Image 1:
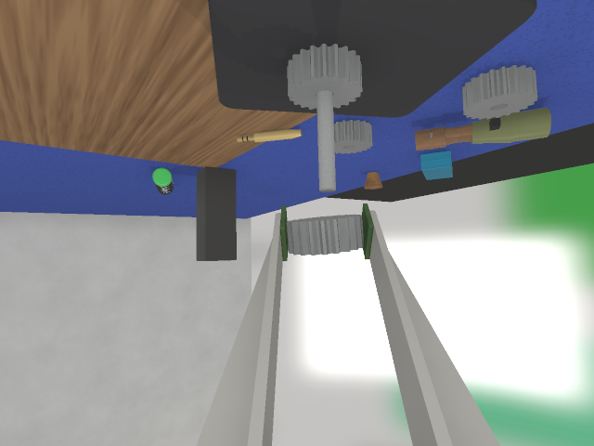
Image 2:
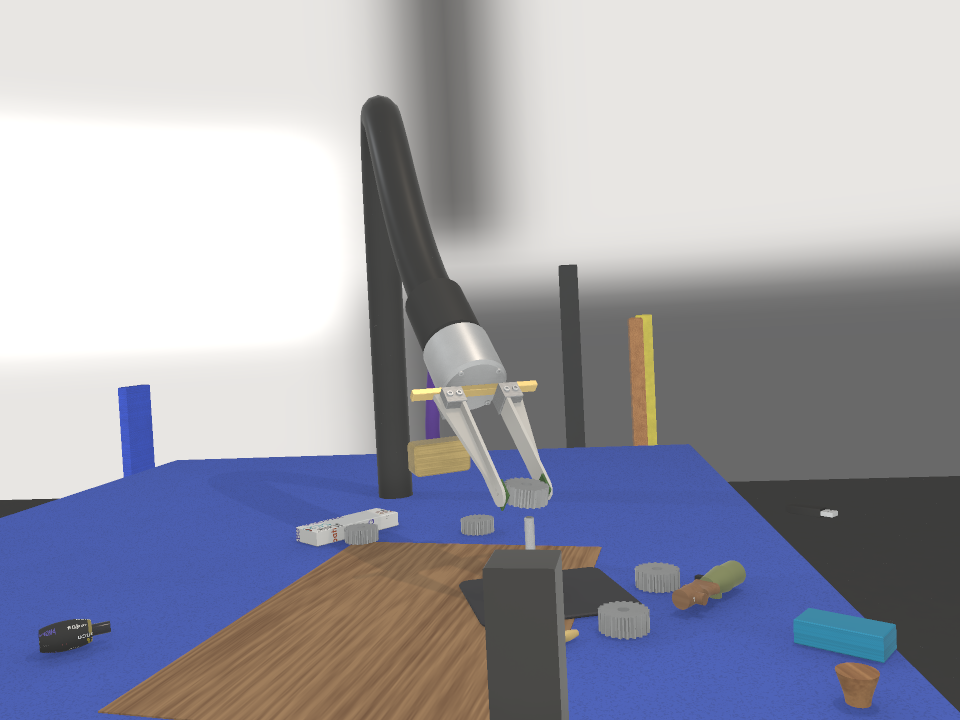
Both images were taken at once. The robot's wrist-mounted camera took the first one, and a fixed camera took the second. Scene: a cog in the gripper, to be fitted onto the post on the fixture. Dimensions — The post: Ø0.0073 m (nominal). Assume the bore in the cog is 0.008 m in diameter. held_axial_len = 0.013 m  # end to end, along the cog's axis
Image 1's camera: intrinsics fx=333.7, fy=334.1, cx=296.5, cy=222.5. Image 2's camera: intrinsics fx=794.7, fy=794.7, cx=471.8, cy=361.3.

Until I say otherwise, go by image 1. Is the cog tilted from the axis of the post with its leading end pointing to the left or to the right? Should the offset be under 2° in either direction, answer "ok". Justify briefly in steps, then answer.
Leading end at (323, 218)
10 mm back along its center line: (325, 240)
If it were straight, that would be at (323, 241)
The difference has a component of 1.4 px to the right
At about 2.29 px/mm, that's 1.4 / 2.29 = 0.6 mm
Its tail end leans asin(0.6 / 10) = 3° that way, so its leading end points to the left
Answer: left

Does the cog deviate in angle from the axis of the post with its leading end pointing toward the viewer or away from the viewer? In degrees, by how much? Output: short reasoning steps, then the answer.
If it were straight, the cog would be seen about 84° from end-on
It's seen about 93° from end-on
Its tail end leans 93 - 84 = 9° away from the viewer, so its leading end points toward the viewer
Answer: 9° toward

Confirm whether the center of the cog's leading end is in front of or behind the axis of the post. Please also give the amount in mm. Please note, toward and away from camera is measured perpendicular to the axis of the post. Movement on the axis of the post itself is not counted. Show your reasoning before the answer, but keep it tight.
Image 1: leading end at (323, 218), post at (327, 191)
Image 2: leading end at (525, 501), post at (528, 517)
Let g be the gap along the axis, d the offset away from image 1's camera, and s the offset to the right in image 1
s ≈ -2.4 mm
In image 1 it looks 11.6 mm out along the axis: 0.98 g + 0.18 d = 11.6
In image 2 it looks -2.2 mm across the axis (right is positive): 0.5 d + 0.87 s = -2.2
Solving: g = 11.9 mm, d = -0.2 mm
Answer: 0.2 mm in front

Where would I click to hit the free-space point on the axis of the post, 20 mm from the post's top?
(329, 236)

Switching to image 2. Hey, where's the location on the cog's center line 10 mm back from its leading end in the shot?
(526, 488)

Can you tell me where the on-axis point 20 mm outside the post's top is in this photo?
(527, 490)

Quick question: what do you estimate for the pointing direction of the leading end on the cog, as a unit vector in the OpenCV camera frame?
[-0.07, 0.99, 0.14]

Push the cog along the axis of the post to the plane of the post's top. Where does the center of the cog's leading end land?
(526, 517)

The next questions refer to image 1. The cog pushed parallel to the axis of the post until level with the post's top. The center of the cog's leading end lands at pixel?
(322, 191)
